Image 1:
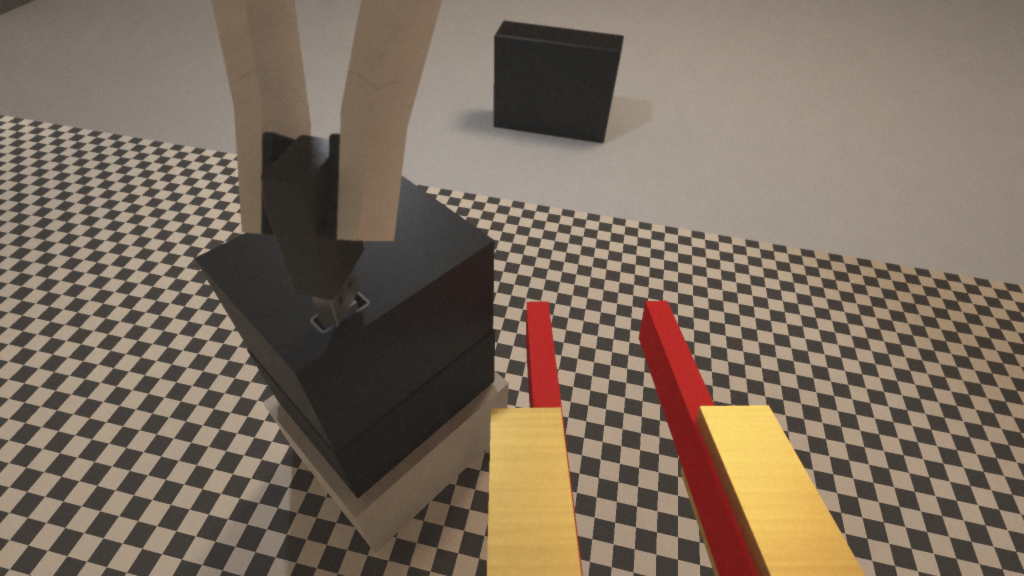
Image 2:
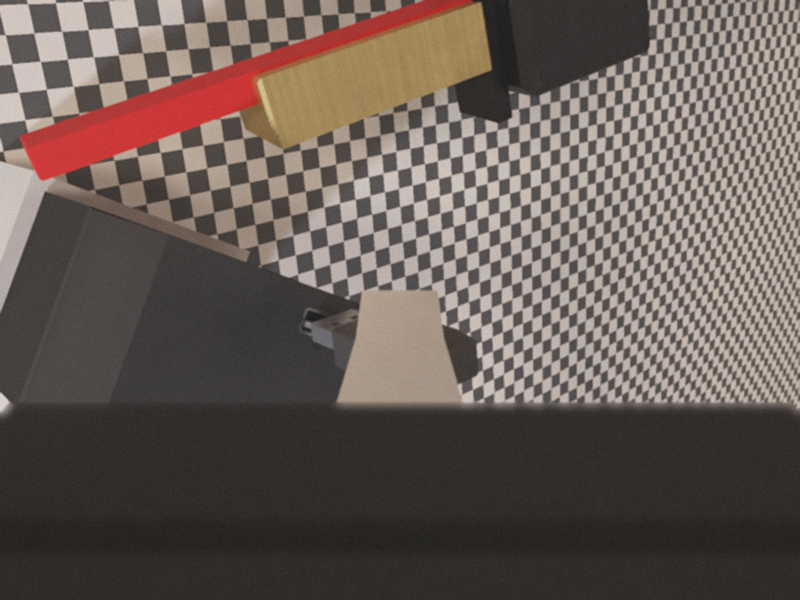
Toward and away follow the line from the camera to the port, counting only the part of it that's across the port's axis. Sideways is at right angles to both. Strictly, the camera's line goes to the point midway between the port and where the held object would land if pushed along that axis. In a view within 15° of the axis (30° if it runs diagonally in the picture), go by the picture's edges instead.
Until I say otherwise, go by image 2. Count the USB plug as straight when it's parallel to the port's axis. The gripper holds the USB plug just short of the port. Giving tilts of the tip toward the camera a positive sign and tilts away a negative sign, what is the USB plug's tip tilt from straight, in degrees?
-2.5°

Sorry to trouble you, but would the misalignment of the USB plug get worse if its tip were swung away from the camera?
Yes

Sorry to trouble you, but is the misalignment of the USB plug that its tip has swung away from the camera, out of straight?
Yes

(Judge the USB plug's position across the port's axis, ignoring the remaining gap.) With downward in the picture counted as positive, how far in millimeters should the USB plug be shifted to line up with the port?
+1 mm

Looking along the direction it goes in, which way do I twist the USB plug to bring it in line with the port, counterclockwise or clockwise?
Twist it 32.0° clockwise.

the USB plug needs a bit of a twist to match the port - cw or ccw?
cw

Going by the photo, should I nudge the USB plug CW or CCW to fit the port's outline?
Nudge it 32.0° CW.
